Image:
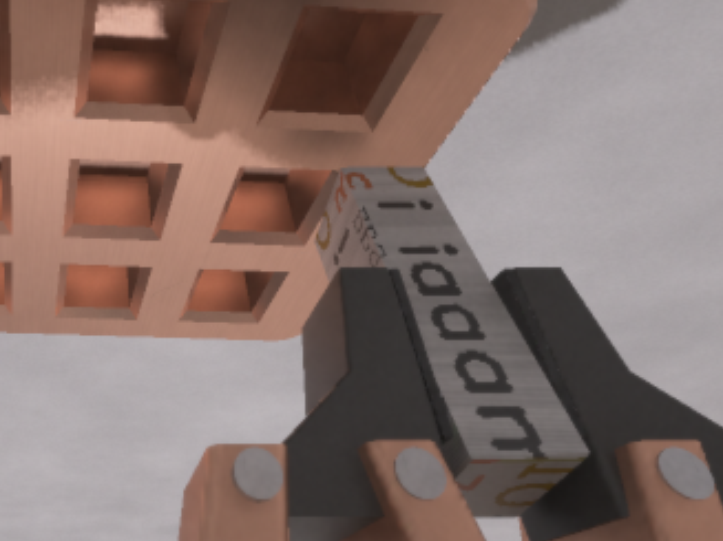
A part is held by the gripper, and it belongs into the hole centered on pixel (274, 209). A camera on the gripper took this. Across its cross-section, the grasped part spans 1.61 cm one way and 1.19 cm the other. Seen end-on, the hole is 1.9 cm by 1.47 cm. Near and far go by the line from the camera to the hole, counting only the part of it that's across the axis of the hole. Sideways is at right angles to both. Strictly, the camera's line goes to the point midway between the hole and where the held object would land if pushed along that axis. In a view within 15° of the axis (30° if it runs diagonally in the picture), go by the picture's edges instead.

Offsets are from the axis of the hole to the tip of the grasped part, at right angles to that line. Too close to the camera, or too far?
Too close.

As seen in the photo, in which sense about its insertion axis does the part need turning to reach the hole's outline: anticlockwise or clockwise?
clockwise

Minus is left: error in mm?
13.7 mm

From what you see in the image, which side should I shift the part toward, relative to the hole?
The left

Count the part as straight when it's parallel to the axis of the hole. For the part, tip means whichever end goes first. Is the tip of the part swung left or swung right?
It's swung left.

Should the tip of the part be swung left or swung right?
It should be swung right.

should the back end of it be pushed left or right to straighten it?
left

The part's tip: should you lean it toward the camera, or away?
toward
